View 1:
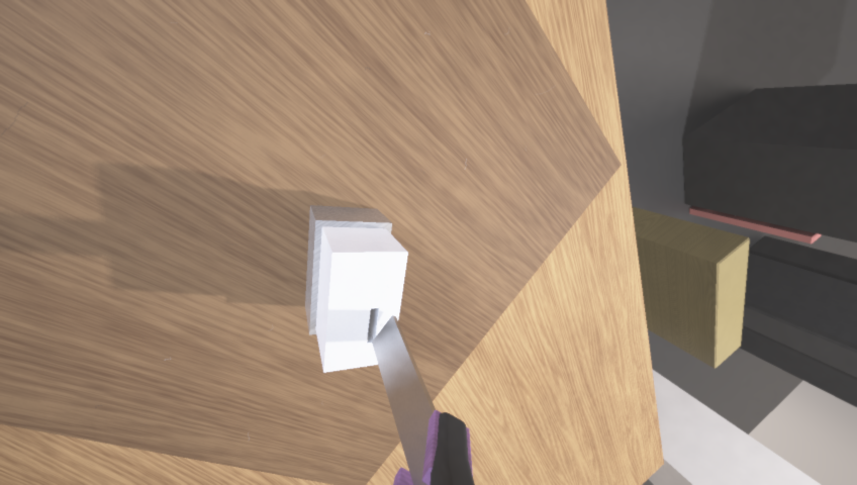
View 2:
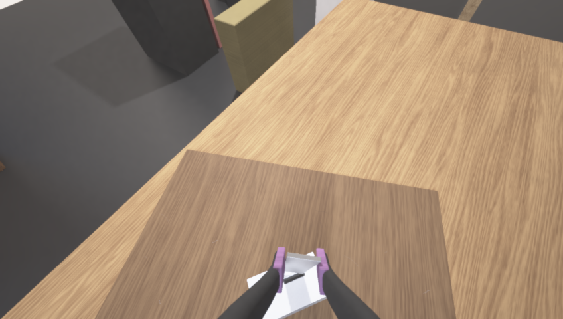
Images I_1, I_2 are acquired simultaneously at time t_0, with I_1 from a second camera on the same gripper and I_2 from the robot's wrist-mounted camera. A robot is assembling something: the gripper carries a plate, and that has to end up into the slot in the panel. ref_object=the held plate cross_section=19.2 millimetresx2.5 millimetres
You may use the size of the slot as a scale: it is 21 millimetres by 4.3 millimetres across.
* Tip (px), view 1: (383, 329)
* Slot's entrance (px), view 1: (372, 326)
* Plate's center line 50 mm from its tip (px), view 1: (411, 406)
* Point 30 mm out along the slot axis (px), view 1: (389, 361)
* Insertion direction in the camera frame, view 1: [-0.40, -0.32, 0.86]
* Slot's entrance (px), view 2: (294, 277)
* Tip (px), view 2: (292, 271)
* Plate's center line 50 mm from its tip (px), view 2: (297, 265)
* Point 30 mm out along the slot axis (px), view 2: (293, 275)
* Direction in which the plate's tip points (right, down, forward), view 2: [-0.04, 0.53, 0.85]
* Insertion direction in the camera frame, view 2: [0.06, 0.53, 0.85]
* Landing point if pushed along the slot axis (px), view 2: (292, 271)
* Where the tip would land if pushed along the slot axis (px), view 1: (382, 325)
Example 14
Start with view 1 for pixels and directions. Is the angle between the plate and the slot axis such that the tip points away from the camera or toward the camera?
Toward
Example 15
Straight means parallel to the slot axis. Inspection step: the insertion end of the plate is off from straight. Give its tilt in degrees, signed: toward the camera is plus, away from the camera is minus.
4°
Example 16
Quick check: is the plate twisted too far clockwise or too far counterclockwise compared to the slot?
clockwise
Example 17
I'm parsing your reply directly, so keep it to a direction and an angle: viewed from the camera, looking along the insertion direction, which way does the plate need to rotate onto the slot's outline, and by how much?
counterclockwise 28°
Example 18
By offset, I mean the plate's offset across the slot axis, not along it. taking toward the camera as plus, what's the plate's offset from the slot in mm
-2.8 mm
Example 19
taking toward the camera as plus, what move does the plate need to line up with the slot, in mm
+2.8 mm
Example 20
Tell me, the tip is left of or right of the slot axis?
Right
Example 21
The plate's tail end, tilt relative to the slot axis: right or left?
Left
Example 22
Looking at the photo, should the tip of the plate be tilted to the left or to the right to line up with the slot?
To the left.
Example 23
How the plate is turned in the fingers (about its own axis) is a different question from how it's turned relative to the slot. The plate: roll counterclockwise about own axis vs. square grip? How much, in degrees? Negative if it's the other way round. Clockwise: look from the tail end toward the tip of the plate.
-5
